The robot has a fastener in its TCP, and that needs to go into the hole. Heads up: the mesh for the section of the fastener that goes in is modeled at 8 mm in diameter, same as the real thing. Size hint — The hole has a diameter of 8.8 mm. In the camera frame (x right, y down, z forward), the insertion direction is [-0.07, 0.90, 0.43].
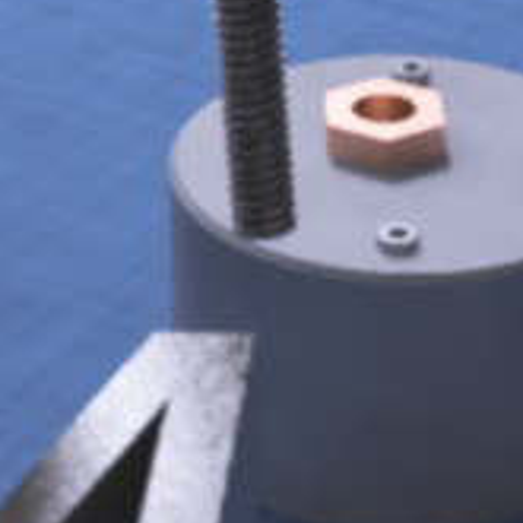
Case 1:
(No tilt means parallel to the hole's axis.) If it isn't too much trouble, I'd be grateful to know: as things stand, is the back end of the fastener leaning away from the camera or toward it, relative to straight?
Away
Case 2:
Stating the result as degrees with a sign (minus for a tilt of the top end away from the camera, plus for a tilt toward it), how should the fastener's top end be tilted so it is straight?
+7°
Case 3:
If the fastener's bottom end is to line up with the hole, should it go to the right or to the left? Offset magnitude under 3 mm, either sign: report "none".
right
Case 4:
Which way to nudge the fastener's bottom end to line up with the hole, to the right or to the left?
right
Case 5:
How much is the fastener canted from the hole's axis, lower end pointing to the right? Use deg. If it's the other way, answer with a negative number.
5
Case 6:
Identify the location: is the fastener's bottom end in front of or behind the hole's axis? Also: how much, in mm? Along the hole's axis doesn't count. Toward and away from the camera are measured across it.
in front, 35.4 mm
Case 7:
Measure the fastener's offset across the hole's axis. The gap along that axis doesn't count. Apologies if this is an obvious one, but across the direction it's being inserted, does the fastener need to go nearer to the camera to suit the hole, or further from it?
further
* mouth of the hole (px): (384, 108)
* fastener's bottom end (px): (264, 229)
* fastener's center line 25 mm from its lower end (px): (248, 28)
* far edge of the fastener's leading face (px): (266, 216)
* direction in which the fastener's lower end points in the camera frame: [0.03, 0.95, 0.33]
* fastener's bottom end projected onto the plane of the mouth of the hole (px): (264, 245)
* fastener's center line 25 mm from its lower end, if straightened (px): (267, 38)
